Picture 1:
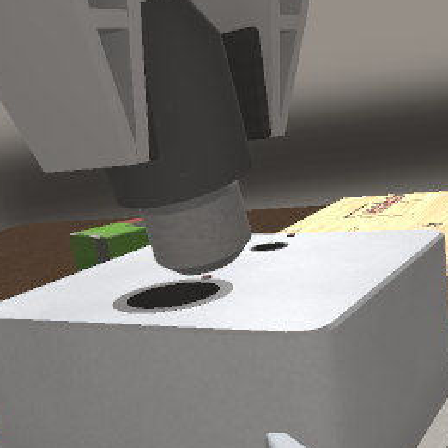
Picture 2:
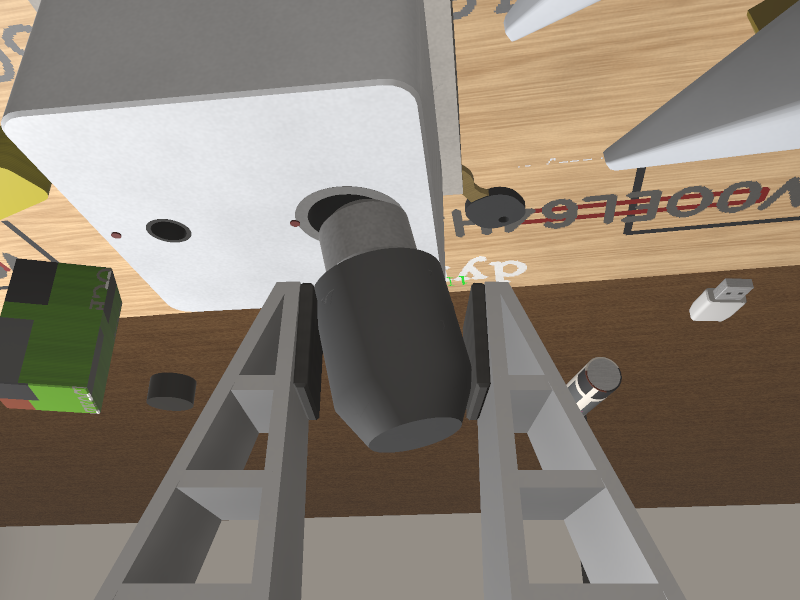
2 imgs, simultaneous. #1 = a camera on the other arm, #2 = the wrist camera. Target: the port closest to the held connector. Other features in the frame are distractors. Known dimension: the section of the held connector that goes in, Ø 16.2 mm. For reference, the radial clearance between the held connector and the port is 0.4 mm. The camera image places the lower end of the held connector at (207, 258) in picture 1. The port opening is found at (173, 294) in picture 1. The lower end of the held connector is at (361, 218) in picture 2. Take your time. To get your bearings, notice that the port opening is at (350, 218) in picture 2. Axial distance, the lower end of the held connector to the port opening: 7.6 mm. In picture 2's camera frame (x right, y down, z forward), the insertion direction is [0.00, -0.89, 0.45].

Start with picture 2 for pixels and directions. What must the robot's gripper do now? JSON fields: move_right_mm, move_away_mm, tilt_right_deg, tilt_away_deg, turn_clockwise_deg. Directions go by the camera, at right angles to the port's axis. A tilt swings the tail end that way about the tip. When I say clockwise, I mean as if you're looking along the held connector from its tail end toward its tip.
{"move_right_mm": -2.0, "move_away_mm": 11.9, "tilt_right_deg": -13, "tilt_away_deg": 2, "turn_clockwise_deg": 0}

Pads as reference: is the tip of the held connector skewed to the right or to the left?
left
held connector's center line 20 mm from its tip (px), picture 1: (172, 143)
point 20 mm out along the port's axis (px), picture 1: (155, 184)
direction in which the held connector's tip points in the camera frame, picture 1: [0.25, 0.89, 0.39]
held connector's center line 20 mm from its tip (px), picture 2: (385, 315)
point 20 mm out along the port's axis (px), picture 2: (347, 309)
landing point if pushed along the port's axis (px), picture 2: (362, 183)
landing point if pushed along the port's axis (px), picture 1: (213, 303)

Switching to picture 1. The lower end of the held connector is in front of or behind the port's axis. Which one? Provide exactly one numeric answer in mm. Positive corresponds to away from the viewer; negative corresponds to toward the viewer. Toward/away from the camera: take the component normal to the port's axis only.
-10.0

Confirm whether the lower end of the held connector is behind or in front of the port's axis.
in front

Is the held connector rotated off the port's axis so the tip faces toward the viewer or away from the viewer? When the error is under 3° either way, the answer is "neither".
away
